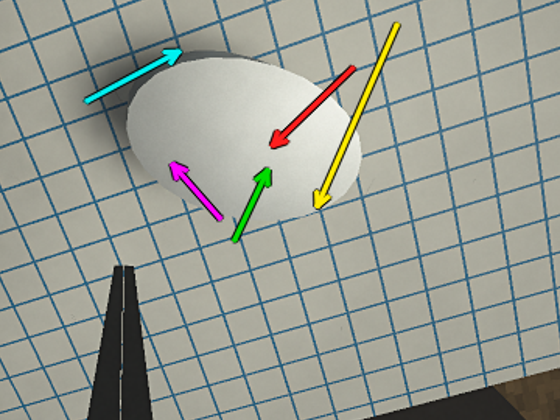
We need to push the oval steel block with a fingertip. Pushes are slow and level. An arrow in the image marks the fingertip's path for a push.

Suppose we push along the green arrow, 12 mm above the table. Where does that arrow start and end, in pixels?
From (234, 240) to (267, 170)

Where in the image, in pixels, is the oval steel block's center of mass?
(234, 131)

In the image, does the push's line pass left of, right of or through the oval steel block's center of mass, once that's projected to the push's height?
Right of it

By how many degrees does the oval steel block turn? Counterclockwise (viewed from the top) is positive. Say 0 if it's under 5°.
17
